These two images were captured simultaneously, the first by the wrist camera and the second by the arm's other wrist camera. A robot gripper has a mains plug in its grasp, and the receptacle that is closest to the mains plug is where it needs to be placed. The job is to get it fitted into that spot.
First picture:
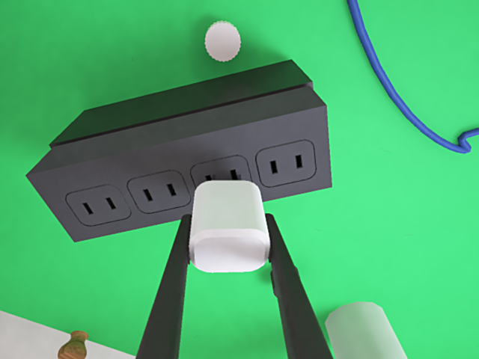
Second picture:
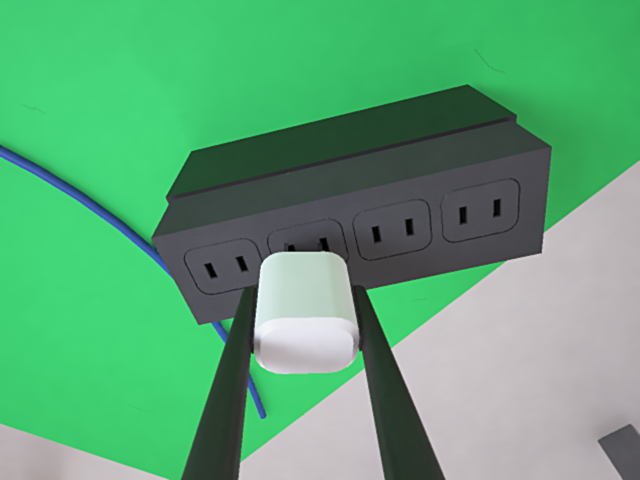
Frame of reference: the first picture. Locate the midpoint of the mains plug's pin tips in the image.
(226, 179)

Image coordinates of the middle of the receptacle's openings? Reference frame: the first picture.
(222, 178)

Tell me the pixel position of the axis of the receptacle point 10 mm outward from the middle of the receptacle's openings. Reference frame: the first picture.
(222, 190)

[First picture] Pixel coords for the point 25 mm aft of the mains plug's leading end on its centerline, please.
(227, 210)

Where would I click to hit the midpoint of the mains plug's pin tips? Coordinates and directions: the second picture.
(302, 249)

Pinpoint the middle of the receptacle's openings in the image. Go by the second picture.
(308, 249)

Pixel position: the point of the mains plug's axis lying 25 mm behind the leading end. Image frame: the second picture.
(304, 291)

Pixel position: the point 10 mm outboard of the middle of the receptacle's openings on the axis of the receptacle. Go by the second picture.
(309, 265)

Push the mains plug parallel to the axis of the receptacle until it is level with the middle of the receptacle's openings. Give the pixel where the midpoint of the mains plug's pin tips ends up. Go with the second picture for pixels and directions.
(302, 249)

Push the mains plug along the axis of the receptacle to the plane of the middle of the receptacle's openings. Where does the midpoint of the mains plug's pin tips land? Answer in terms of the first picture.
(226, 179)

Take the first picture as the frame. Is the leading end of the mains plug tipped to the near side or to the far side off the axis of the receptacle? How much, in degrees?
0°

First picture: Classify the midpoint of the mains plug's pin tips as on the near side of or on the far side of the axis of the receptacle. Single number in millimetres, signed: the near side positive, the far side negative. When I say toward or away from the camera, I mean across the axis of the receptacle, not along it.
0

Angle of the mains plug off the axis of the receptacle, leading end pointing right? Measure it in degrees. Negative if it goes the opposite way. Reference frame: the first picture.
0

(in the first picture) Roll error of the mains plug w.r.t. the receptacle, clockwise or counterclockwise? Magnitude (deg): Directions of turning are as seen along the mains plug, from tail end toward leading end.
15° clockwise

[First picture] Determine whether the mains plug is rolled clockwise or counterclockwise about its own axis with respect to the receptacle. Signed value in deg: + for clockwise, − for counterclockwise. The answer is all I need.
15

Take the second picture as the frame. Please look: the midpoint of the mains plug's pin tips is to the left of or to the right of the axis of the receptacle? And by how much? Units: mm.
2 mm left

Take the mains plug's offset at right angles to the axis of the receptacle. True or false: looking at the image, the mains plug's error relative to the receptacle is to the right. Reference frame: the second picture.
False
